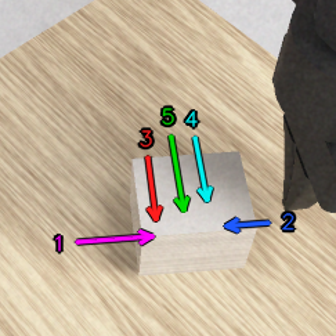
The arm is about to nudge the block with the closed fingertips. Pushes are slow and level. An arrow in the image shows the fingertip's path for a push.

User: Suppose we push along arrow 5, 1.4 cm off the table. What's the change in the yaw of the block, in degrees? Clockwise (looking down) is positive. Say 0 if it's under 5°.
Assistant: 0
